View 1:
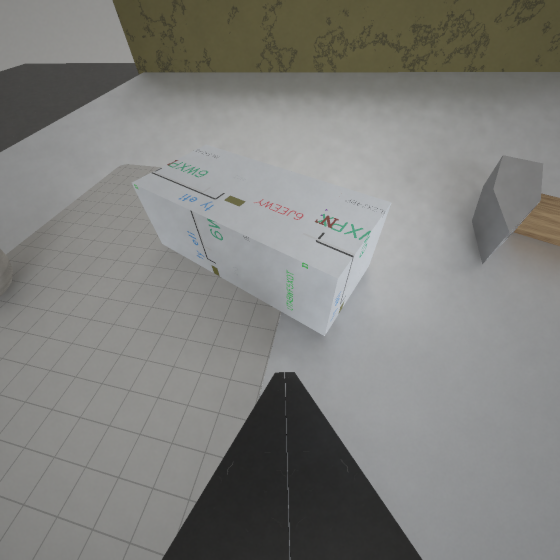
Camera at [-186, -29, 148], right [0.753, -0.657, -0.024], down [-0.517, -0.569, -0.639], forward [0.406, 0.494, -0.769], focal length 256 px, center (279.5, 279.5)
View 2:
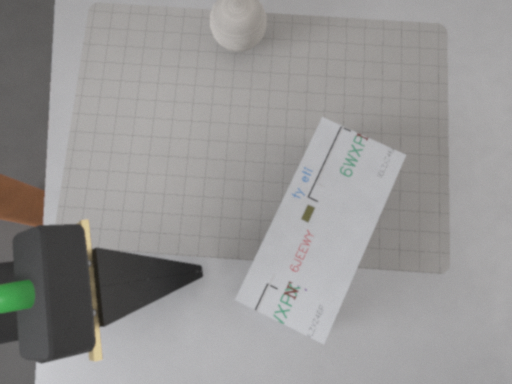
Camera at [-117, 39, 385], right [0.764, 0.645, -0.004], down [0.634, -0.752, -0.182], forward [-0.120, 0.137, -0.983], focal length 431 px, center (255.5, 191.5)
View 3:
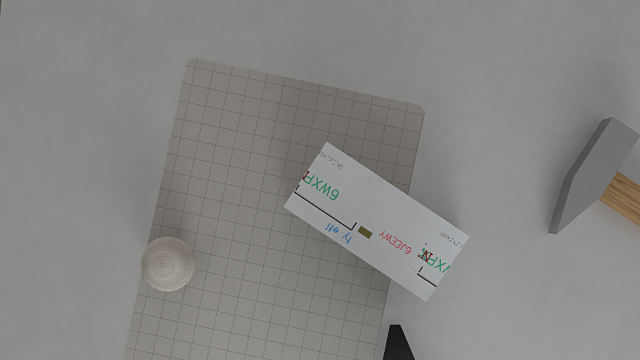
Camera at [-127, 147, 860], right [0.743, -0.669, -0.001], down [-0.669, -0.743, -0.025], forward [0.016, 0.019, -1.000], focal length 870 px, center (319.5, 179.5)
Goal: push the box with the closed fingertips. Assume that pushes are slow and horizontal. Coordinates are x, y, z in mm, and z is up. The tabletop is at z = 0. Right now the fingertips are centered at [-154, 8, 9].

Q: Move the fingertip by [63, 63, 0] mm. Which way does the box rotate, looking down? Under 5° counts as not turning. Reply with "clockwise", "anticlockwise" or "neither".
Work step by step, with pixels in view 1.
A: The push goes from [284, 376] to [291, 257].
In view 1, it goes mostly up.
The center of mass is at [256, 226]. Projected to the push's height, it's at [259, 246].
The push's line passes right of the center of mass.
Pushing up, right of the center of mass, turns it counterclockwise.
Answer: anticlockwise

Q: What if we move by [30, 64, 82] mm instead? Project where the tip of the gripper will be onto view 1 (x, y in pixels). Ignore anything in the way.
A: [239, 165]

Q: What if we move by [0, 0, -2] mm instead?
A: [284, 377]

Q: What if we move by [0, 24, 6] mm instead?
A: [256, 340]

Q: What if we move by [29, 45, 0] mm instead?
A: [272, 297]

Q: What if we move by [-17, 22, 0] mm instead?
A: [235, 367]
